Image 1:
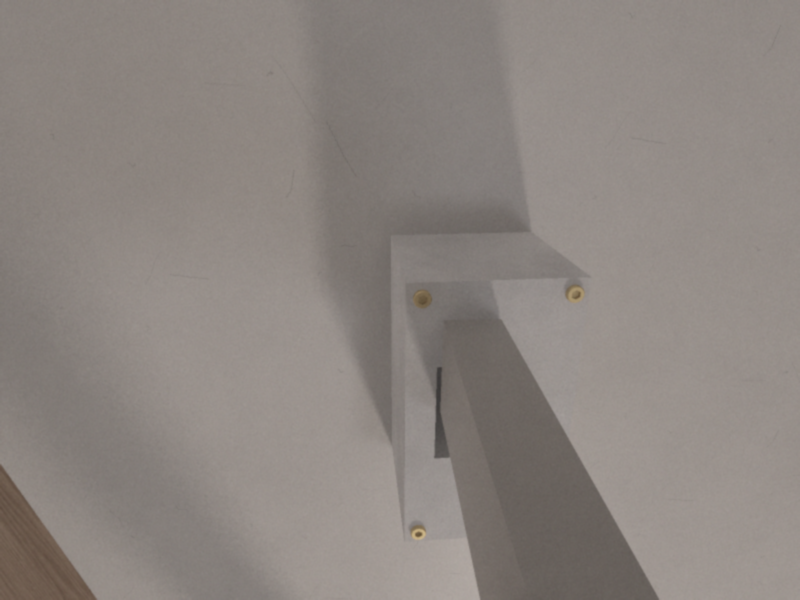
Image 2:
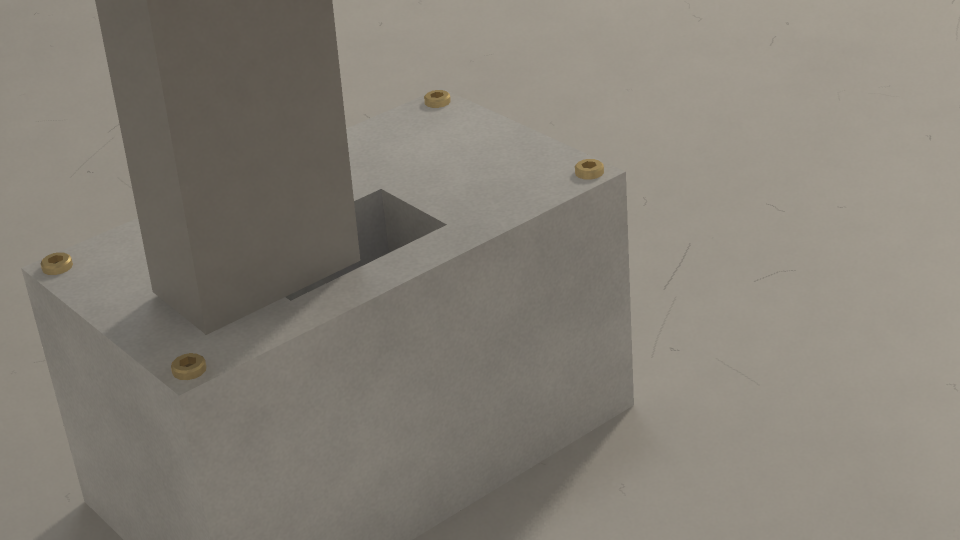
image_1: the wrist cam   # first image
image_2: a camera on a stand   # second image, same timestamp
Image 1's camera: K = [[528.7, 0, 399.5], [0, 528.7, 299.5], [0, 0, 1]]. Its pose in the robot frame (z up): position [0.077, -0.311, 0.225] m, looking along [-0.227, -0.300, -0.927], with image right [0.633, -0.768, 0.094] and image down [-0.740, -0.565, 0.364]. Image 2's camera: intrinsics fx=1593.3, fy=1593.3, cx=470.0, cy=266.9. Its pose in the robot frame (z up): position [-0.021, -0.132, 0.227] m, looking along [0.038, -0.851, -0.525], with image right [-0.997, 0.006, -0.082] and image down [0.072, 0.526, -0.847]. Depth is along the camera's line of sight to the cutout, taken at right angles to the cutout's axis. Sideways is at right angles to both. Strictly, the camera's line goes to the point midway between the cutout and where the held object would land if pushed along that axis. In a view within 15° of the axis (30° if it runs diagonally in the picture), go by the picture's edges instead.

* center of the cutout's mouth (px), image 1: [466, 413]
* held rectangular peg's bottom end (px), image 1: [469, 366]
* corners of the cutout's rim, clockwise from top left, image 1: [436, 367], [499, 364], [492, 455], [434, 458]
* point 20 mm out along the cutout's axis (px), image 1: [478, 446]
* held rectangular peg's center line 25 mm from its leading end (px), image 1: [483, 405]
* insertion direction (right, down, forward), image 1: [-0.09, -0.36, 0.93]
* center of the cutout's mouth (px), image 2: [338, 241]
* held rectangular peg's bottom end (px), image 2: [257, 276]
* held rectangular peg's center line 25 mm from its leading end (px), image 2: [240, 166]
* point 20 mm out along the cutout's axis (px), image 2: [325, 155]
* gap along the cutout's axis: 1 mm
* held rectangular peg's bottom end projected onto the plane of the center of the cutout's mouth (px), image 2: [257, 278]
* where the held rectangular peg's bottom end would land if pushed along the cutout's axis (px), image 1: [469, 365]

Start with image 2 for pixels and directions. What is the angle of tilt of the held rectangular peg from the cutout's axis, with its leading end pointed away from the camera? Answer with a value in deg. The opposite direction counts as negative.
2.3

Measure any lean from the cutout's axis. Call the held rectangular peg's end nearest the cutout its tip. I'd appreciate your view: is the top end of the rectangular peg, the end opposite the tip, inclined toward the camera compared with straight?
Yes

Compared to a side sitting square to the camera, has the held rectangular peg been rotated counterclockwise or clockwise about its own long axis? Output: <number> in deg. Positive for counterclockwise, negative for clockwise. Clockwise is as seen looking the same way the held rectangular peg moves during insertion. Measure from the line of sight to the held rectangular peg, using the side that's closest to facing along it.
28.8

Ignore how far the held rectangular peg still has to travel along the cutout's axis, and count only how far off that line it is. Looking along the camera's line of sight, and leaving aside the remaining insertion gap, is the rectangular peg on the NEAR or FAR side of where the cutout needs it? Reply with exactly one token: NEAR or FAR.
NEAR

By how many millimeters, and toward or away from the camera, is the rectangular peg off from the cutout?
9 mm toward the camera.

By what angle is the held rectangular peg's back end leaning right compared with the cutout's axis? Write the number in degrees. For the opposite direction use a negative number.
1.4

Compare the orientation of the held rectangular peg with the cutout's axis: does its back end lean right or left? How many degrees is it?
right, 1.4 degrees

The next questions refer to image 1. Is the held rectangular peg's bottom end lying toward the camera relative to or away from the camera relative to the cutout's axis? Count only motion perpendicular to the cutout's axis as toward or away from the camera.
toward

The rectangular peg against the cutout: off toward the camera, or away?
toward the camera
